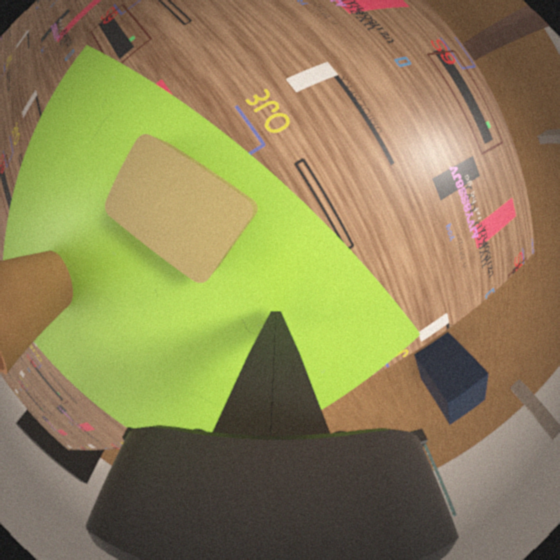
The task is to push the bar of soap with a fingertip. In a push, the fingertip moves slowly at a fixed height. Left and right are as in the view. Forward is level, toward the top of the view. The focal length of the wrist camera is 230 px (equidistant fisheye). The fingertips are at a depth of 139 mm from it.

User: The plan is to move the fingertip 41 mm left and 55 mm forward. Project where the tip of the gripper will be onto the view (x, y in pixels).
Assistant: [201, 231]

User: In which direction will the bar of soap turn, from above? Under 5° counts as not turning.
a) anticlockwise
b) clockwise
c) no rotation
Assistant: c
